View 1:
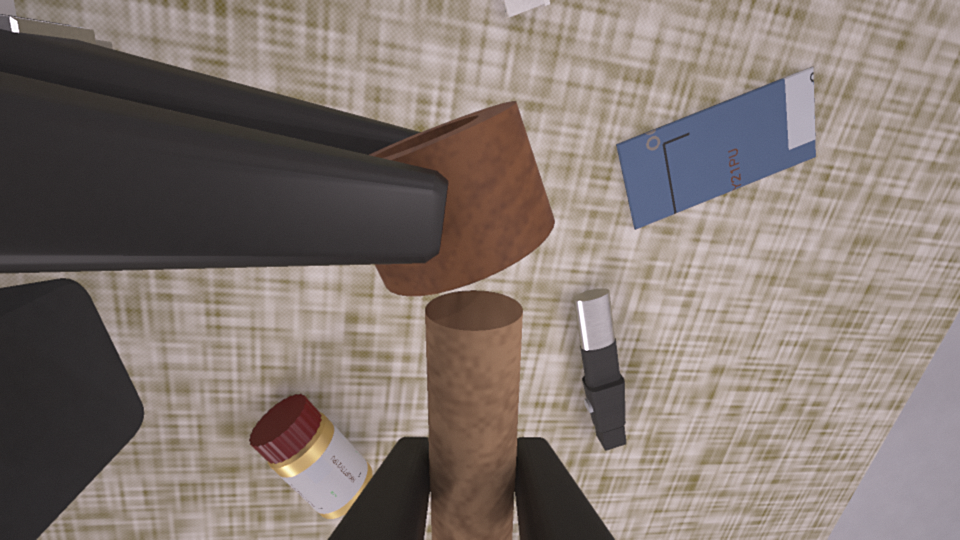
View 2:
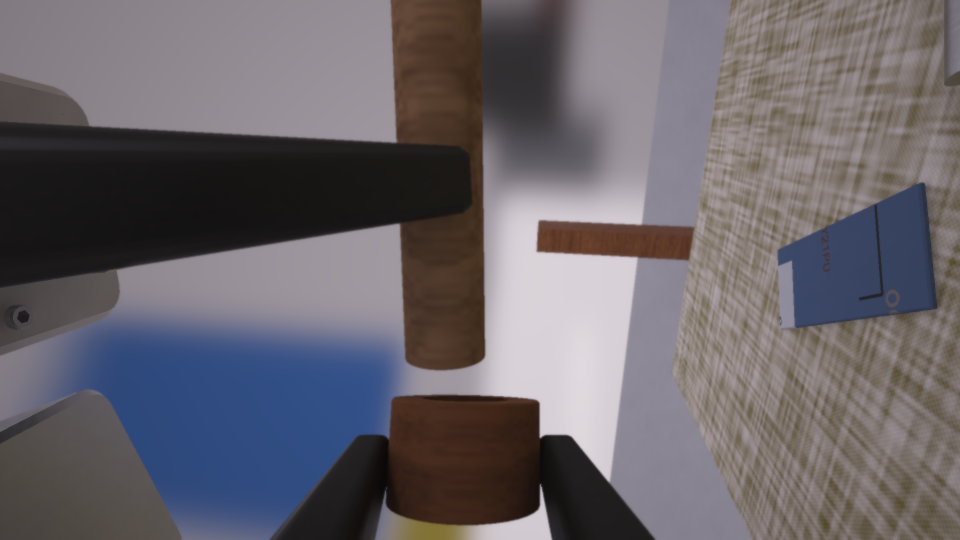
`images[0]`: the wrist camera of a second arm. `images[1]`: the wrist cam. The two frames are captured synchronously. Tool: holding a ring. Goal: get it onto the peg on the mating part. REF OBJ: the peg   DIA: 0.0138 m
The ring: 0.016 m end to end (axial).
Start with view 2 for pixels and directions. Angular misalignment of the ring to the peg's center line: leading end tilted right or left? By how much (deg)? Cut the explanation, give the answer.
right, 3.1 degrees

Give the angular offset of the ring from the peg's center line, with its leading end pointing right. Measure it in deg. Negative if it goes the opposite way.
3.1
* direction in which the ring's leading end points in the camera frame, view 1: [0.35, 0.86, 0.36]
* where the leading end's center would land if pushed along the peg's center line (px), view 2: (465, 356)
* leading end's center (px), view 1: (468, 249)
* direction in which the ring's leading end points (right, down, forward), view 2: [0.02, -0.98, 0.21]

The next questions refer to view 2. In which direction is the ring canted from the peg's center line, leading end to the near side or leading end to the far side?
far side

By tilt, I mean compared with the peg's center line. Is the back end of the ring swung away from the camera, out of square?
No

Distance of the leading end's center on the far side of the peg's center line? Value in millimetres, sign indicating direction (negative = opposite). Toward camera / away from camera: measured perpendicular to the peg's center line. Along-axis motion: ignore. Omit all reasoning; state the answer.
-1

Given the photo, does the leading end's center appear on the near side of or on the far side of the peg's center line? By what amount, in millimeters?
near side, 1 mm
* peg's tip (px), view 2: (445, 355)
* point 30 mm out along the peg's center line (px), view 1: (475, 79)
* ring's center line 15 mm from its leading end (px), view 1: (427, 148)
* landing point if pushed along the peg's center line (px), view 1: (468, 299)
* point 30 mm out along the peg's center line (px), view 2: (449, 512)
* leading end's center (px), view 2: (465, 398)
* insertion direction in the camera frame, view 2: [-0.01, -0.99, -0.16]

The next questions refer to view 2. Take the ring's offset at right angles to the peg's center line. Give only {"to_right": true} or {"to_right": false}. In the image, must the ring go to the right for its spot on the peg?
{"to_right": false}
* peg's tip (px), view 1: (474, 308)

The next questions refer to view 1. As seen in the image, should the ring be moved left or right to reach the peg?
Right

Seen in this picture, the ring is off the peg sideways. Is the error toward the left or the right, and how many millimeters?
Toward the left, 1 mm
